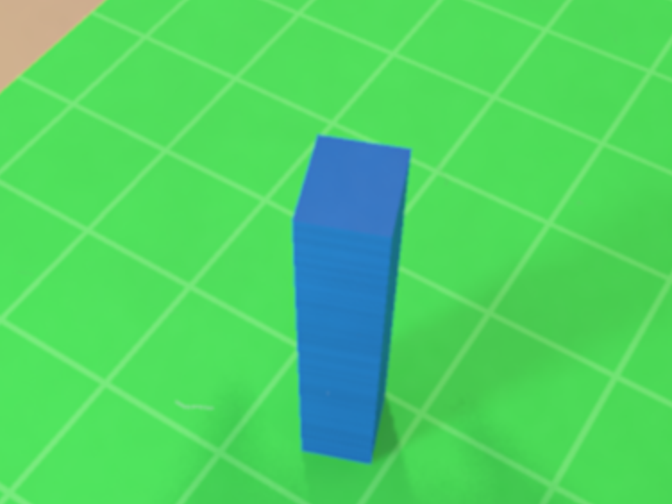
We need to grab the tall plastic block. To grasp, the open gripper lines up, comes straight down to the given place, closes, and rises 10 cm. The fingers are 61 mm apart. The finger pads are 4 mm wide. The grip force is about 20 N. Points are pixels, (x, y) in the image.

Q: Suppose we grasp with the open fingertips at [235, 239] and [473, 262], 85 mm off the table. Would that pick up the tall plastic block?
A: Yes
